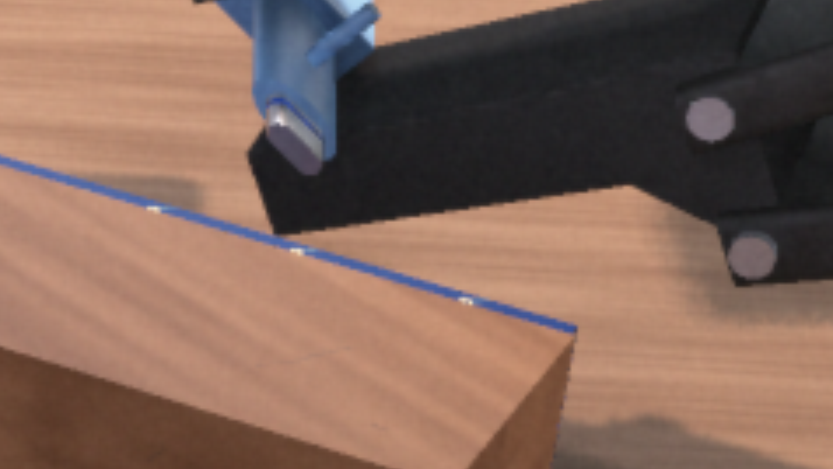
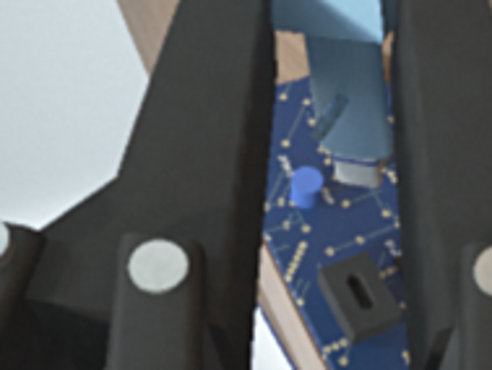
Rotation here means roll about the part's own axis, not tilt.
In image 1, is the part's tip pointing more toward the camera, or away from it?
Toward

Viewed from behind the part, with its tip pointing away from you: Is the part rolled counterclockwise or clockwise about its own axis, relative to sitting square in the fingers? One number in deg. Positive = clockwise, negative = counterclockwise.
23
